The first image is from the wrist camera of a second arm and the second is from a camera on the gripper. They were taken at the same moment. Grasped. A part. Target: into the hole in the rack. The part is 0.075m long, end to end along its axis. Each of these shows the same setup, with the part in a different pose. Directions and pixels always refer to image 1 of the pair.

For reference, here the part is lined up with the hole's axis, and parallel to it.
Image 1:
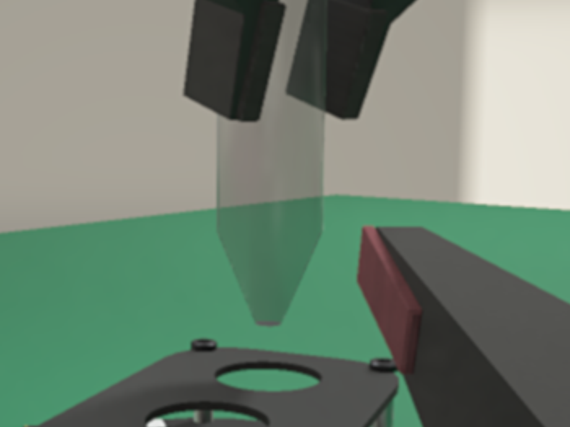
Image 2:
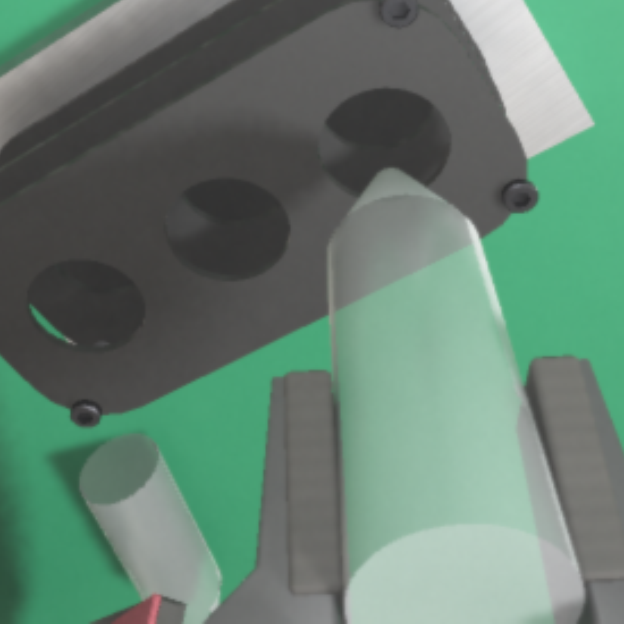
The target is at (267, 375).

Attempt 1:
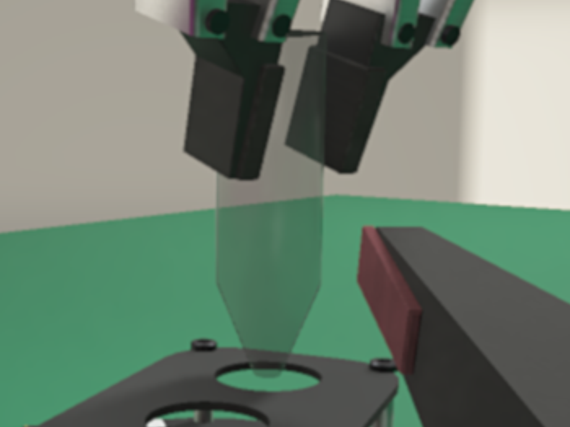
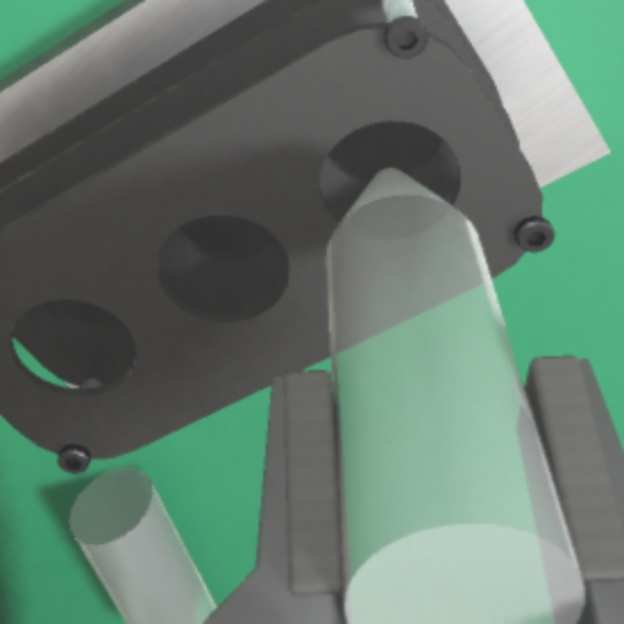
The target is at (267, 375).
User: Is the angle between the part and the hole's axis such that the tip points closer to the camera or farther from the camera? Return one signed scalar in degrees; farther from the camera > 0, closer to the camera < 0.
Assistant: -0.1
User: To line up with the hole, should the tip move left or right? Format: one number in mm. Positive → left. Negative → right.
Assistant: 0
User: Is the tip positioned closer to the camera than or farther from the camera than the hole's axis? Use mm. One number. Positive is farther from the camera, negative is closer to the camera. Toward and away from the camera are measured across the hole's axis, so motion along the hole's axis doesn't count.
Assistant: 0
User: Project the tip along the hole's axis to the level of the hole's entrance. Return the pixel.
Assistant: (267, 375)
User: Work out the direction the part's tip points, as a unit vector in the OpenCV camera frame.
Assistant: [0.01, 0.99, 0.14]

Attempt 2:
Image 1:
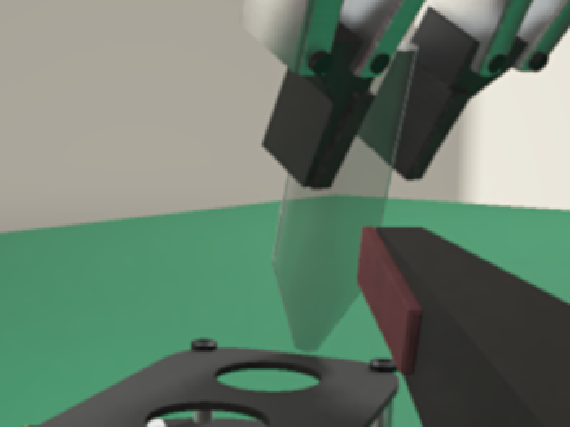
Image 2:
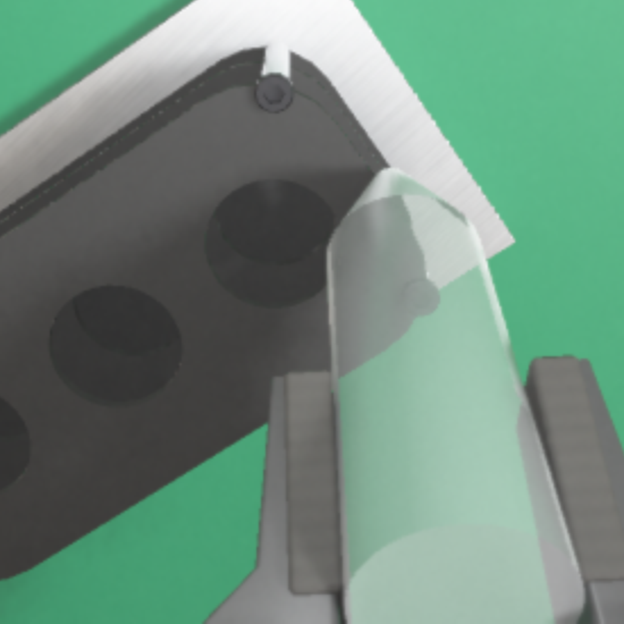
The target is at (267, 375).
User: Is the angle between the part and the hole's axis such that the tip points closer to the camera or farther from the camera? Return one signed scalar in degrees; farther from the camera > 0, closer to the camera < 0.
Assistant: 11.4
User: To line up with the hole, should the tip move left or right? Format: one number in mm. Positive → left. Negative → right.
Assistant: 9
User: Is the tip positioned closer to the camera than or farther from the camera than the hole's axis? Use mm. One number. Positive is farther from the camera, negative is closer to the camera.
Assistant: 22
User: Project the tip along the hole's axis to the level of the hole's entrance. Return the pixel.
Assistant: (305, 352)
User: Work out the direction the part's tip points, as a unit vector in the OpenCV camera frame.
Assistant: [-0.11, 0.93, 0.36]

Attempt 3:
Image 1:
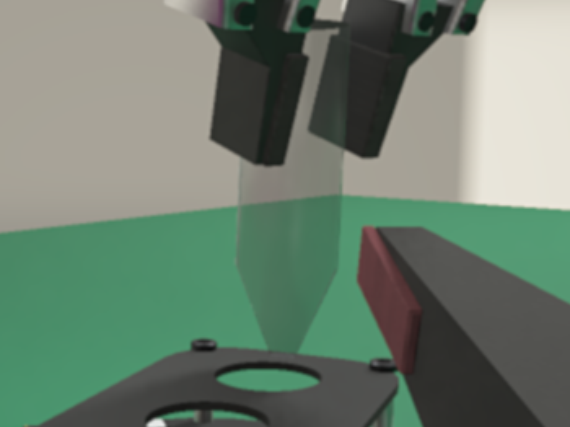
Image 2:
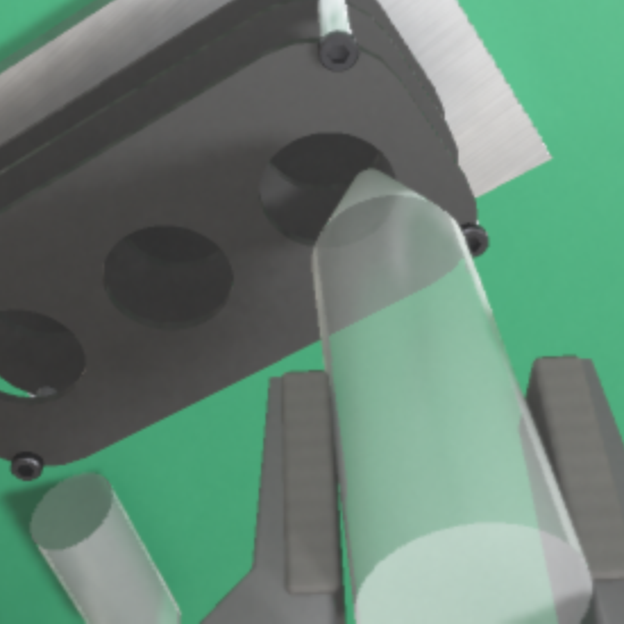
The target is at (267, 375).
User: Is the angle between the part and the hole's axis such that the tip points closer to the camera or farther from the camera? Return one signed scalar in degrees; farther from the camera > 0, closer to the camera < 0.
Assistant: -1.5
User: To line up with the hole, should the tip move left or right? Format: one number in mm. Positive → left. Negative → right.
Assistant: 3
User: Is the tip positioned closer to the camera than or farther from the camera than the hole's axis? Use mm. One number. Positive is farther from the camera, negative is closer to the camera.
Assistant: 7
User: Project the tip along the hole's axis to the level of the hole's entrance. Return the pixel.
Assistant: (282, 367)
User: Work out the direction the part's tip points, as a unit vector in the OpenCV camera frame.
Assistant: [-0.02, 0.99, 0.12]

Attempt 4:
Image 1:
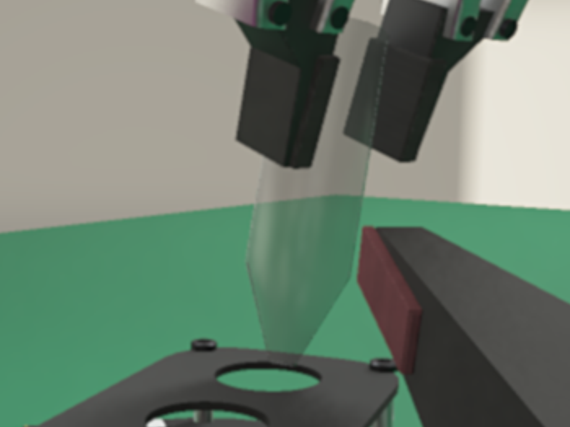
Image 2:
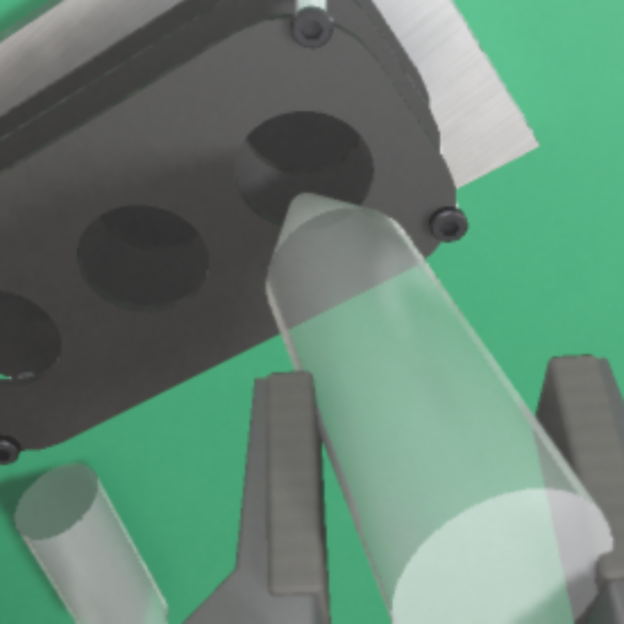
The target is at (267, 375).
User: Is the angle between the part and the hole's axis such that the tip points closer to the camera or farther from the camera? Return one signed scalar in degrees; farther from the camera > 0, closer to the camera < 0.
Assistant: -12.3
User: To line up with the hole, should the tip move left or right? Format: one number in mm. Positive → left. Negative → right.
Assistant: 3
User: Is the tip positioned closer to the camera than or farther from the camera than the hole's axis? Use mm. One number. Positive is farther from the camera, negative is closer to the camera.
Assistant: -4
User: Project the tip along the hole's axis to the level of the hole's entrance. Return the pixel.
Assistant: (281, 380)
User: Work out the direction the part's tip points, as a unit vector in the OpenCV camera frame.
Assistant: [-0.17, 0.98, -0.04]

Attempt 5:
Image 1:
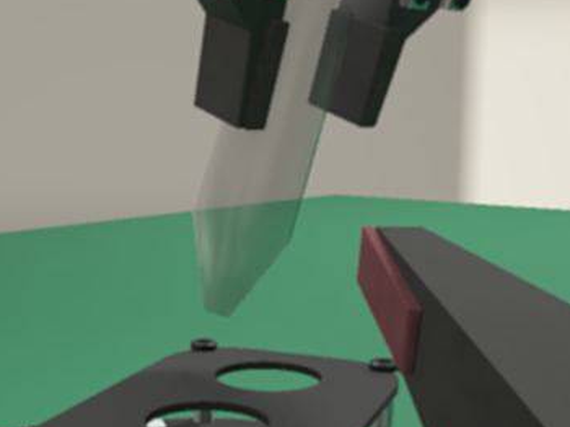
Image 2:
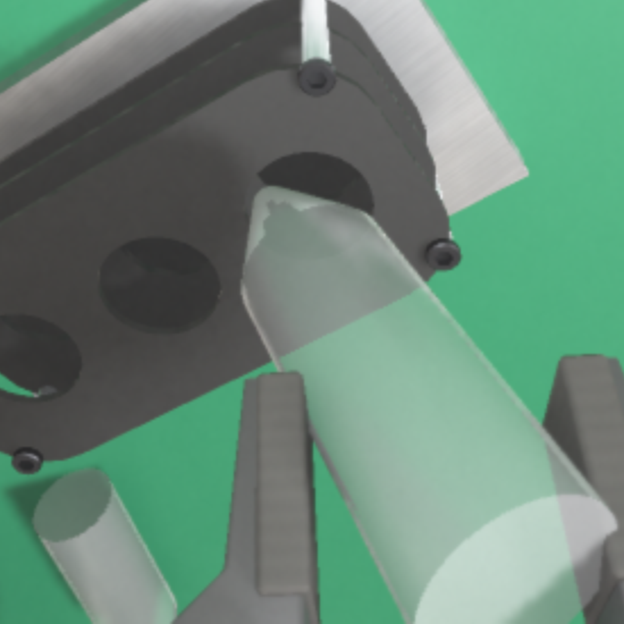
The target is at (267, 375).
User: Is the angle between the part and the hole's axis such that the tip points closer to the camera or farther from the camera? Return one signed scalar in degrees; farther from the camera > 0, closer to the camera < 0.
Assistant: -13.8
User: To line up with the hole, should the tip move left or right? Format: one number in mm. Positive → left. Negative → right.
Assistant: -12
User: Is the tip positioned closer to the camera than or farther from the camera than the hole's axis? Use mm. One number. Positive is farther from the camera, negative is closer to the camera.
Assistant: 4
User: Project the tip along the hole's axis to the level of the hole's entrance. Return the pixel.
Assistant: (216, 369)
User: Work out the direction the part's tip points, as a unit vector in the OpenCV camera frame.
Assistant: [-0.28, 0.96, -0.06]
